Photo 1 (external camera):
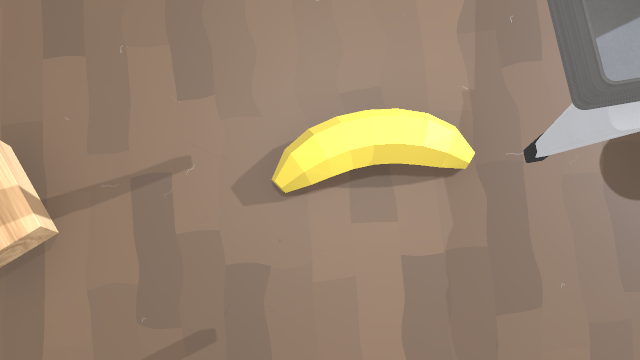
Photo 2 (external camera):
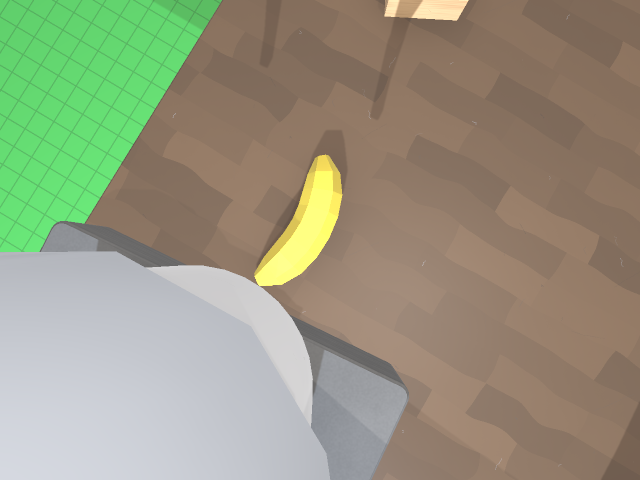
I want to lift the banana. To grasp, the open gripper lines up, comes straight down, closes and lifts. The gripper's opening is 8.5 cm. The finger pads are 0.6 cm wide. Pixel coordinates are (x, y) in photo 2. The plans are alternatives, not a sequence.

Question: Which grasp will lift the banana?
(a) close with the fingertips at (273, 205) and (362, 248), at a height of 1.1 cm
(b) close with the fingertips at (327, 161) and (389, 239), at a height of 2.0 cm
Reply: (a)

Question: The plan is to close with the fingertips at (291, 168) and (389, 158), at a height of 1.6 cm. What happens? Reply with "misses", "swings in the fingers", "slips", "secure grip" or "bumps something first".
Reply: slips

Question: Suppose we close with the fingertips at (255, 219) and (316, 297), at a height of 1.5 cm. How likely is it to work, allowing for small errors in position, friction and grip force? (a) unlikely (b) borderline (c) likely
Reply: b

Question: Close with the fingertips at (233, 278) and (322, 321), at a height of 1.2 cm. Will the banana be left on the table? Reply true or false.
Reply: true

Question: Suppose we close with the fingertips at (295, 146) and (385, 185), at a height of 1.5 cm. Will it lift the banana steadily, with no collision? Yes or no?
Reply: No

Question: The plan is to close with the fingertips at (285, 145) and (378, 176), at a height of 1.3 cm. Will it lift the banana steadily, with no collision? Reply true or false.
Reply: false
